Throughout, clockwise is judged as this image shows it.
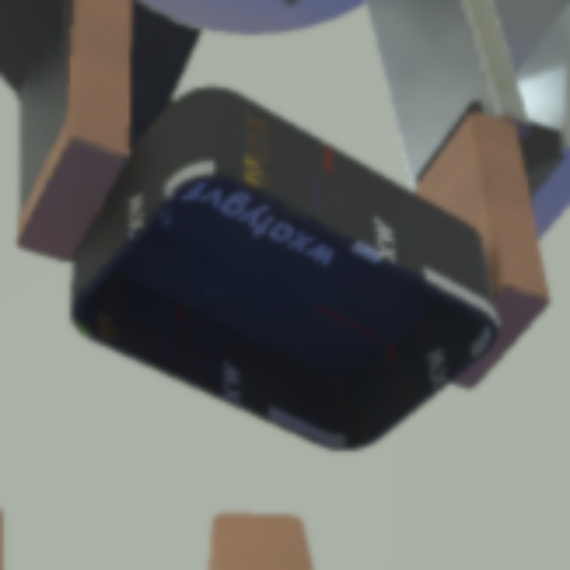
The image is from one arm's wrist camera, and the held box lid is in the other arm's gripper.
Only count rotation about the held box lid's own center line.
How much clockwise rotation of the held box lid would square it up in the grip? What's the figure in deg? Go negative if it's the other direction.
-11
